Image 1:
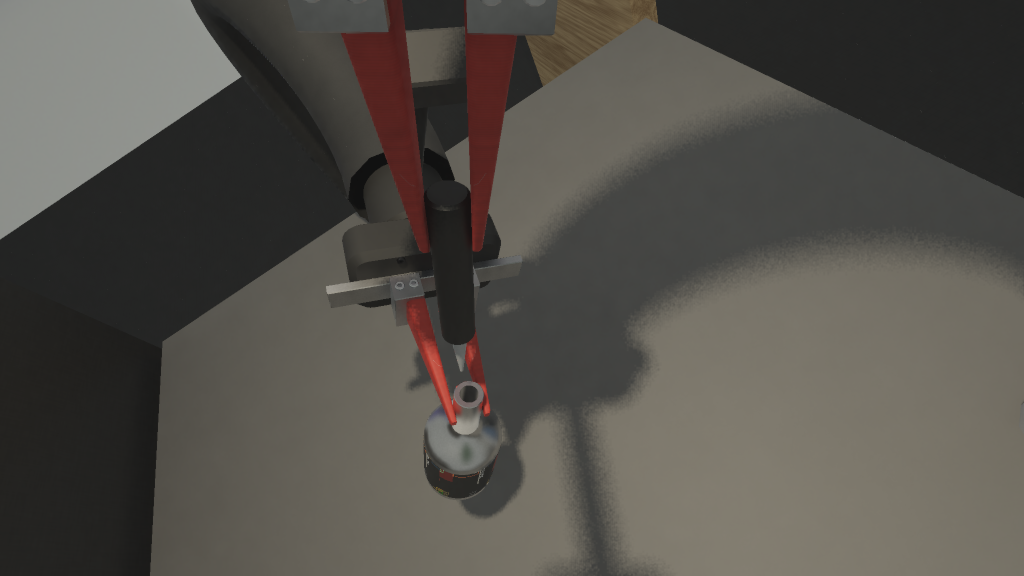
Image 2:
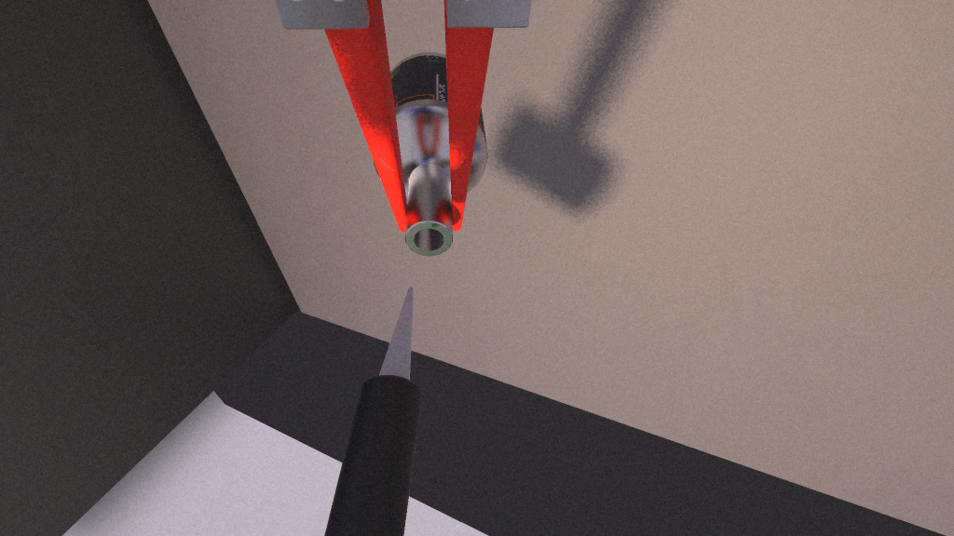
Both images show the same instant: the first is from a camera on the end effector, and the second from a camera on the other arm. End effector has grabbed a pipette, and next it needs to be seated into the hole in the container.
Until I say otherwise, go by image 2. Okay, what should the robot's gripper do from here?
Swing the pipette's back end 5.6° right, pivoting on its tip. Move the pipette 5 mm right and 1 mm to the far side. Then slide it straight in.
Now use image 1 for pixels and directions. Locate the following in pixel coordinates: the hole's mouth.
x=469, y=393
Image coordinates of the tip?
x=461, y=370
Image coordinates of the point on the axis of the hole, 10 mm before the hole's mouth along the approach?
x=470, y=384
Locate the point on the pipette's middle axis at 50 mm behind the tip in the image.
x=456, y=304
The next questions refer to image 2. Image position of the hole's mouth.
x=429, y=239
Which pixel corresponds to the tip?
x=411, y=289
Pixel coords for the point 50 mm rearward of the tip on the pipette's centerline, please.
x=376, y=472
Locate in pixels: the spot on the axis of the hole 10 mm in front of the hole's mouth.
x=428, y=261
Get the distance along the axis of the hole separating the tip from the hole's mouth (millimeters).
22 mm
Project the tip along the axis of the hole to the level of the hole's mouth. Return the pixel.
x=414, y=235
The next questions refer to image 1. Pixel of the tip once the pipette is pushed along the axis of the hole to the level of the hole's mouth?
x=459, y=392
